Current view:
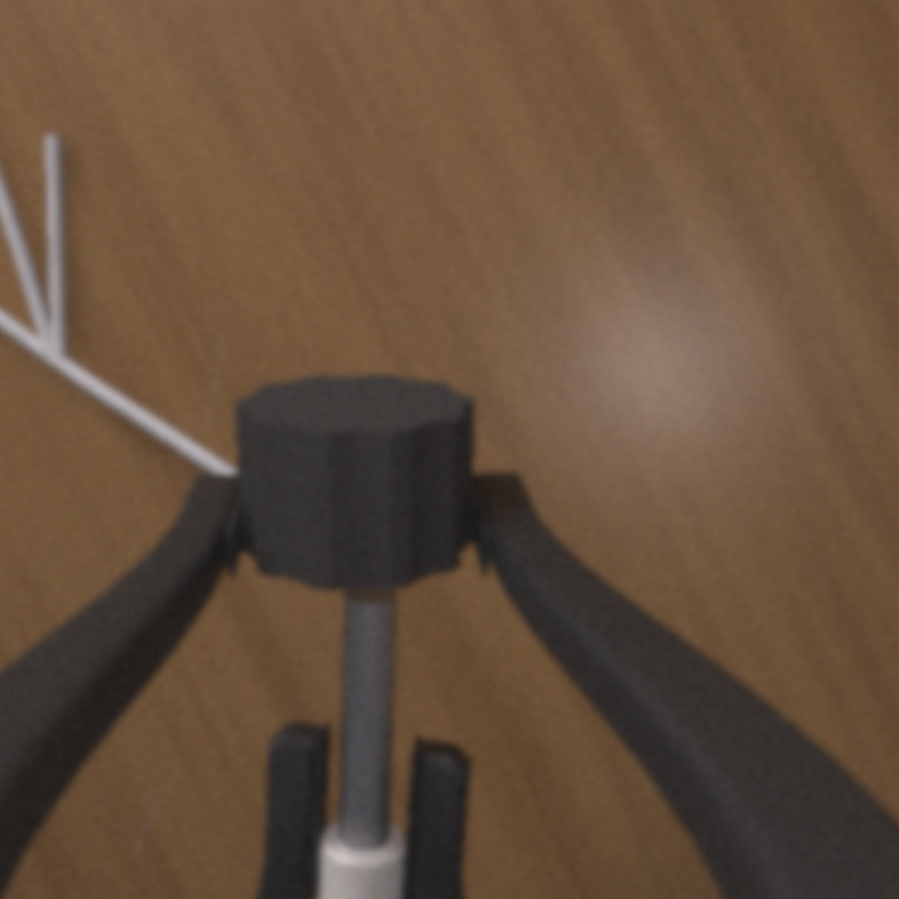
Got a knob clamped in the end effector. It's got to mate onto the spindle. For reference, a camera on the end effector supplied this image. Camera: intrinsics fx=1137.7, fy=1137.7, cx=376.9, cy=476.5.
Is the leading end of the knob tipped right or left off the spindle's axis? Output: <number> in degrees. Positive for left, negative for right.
-2

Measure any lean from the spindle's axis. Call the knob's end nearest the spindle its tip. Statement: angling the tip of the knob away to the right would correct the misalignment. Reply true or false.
false

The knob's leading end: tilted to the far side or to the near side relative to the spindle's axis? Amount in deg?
3° to the far side

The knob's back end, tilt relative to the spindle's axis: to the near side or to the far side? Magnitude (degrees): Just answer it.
3° to the near side

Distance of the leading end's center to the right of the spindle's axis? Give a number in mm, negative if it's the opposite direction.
-1.9

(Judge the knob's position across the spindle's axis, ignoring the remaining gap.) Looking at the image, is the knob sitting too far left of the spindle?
Yes
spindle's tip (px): (370, 593)
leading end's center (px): (356, 545)
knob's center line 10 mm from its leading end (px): (355, 467)
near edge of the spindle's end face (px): (370, 603)
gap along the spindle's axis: 5.8 mm
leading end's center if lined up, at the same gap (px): (372, 548)
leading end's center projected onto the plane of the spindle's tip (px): (355, 589)
